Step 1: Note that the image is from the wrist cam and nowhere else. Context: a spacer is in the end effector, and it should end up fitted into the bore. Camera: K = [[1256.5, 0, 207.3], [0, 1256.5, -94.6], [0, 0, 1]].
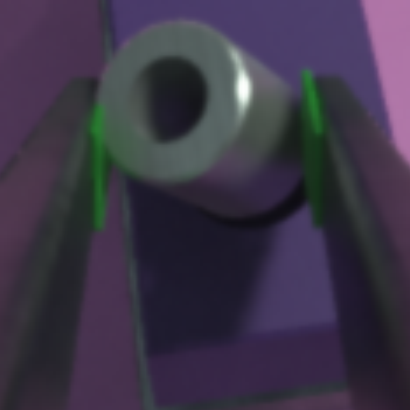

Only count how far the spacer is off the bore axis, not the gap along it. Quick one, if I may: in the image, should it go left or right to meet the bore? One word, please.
right

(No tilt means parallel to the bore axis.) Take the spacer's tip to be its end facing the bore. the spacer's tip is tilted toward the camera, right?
no

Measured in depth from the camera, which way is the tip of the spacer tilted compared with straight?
Away from the camera

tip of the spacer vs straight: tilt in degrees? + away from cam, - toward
+9.9°

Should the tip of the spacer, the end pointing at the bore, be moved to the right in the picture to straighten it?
No
